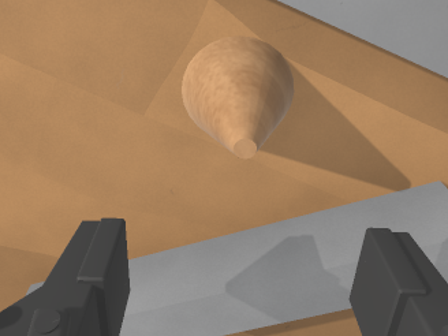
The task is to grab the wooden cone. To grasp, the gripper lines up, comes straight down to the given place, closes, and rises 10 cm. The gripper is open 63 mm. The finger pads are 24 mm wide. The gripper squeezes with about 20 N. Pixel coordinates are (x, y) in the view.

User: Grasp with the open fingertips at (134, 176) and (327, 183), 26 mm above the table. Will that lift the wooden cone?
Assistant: No.
